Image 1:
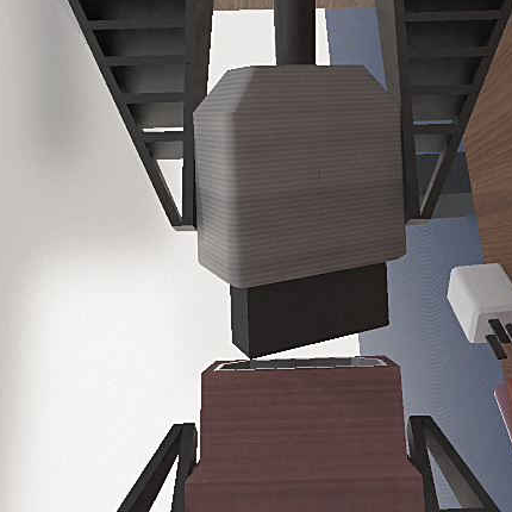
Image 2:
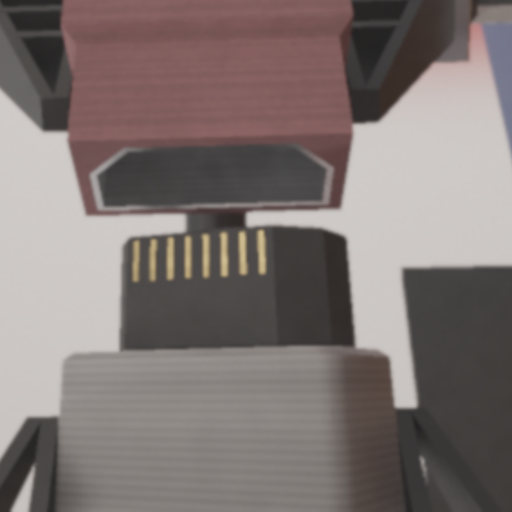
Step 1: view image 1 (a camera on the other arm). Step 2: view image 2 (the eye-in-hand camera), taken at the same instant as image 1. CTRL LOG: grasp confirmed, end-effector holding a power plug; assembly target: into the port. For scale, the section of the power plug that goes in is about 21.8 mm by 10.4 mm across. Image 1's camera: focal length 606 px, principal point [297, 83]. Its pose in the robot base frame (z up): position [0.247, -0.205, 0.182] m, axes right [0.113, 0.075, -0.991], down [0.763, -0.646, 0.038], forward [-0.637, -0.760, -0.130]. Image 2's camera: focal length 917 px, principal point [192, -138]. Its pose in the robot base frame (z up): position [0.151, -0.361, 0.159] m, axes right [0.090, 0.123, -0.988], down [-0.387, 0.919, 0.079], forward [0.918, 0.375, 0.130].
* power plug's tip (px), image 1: [305, 330]
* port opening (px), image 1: [300, 363]
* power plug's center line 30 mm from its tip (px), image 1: [297, 121]
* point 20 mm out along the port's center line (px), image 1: [296, 223]
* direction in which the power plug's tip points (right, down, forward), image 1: [0.04, 1.00, -0.04]
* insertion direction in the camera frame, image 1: [0.03, 0.95, -0.33]
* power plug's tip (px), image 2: [222, 236]
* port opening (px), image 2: [211, 177]
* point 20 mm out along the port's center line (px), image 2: [218, 403]
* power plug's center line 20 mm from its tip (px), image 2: [227, 484]
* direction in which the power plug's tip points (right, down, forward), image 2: [-0.01, -0.87, 0.49]
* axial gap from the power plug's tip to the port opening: 4.6 mm
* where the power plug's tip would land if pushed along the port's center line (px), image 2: [220, 192]
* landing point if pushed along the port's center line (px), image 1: [306, 365]
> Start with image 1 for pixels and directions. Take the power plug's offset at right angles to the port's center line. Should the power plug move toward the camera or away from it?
away
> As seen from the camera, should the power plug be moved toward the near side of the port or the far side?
far
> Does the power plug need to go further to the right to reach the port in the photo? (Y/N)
N
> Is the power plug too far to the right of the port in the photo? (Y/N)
Y
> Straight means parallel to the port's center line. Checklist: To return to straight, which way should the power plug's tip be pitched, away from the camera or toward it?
The tip should be pitched 17° toward the camera.
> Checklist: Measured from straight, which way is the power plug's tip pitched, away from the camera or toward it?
The tip is pitched 17° away from the camera.
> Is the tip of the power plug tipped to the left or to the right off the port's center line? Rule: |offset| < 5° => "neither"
neither
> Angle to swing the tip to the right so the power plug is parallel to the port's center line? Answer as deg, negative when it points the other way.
-1
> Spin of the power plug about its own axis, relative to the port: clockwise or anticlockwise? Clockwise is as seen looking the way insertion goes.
anticlockwise
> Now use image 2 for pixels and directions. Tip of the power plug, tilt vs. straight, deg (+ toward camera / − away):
17°
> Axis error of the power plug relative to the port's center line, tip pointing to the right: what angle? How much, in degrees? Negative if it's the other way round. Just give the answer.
+1
